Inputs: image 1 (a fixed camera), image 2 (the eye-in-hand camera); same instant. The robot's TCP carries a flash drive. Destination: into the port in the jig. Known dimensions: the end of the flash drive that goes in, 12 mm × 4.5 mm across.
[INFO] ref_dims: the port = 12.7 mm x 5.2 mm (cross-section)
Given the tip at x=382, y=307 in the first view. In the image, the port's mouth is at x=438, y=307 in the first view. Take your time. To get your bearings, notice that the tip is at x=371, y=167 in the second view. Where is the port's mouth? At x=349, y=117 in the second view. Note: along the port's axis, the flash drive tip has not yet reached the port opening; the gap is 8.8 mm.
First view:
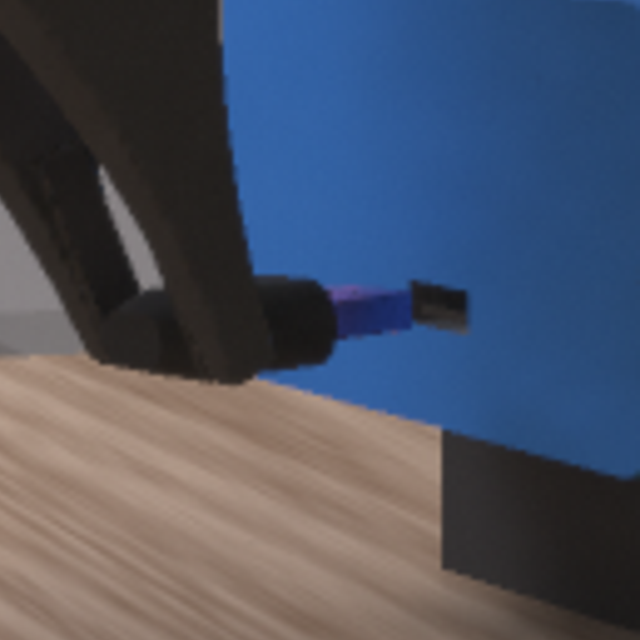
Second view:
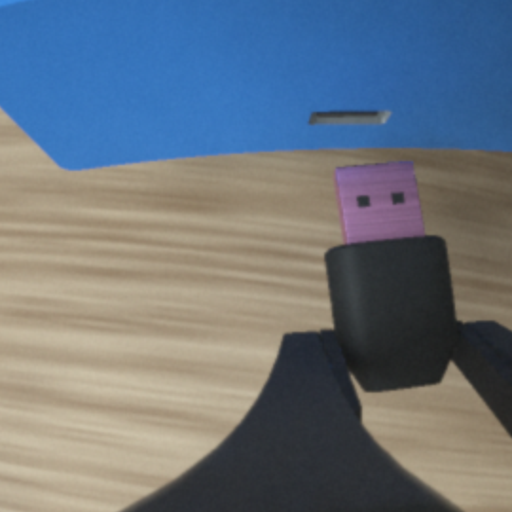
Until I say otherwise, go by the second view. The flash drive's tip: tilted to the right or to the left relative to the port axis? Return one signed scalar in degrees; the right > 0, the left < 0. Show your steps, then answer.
Tip at x=371, y=167
30 mm back along its center line: x=400, y=363
If it were straight, that would be at x=390, y=364
The difference has a component of 9.9 px to the right
At about 6.64 px/mm, that's 9.9 / 6.64 = 1.5 mm
Its back end leans asin(1.5 / 30) = 3° that way, so its tip points to the left
So: -3
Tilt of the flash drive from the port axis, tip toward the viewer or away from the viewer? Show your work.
If it were straight, the flash drive would be seen about 72° from end-on
It's seen about 75° from end-on
Its back end leans 75 - 72 = 3° away from the viewer, so its tip points toward the viewer
So: Toward
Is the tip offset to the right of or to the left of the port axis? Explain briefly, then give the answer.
Tip at x=371, y=167, port at x=349, y=117
Gap along the axis ≈ 8.8 mm
Pushed straight in, it lands at x=364, y=115
Its miss has a component of 15.5 px to the right
Scale that way ≈ 6.37 px/mm
Offset = 15.5 / 6.37 = 2.4 mm
So: Right
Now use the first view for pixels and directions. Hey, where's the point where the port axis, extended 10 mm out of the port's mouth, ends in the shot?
x=362, y=313
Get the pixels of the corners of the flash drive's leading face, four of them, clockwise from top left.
x=350, y=285, x=411, y=291, x=414, y=329, x=353, y=323
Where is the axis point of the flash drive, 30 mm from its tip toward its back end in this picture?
x=158, y=337
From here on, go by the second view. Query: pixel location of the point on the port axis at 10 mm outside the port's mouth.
x=357, y=176
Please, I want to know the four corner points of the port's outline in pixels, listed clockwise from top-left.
x=311, y=111, x=392, y=111, x=384, y=123, x=307, y=124
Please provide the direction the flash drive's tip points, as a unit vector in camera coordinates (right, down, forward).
[-0.13, -0.99, -0.08]
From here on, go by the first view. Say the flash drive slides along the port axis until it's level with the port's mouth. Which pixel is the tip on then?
x=448, y=301
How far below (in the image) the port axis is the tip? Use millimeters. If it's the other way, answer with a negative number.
-0.5
